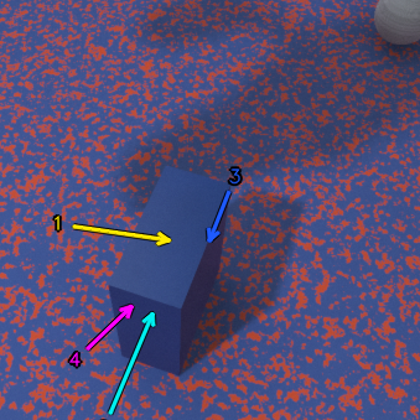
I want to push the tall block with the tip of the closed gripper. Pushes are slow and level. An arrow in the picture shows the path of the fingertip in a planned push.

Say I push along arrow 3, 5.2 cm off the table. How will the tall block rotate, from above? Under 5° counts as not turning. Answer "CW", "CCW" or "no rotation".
CW
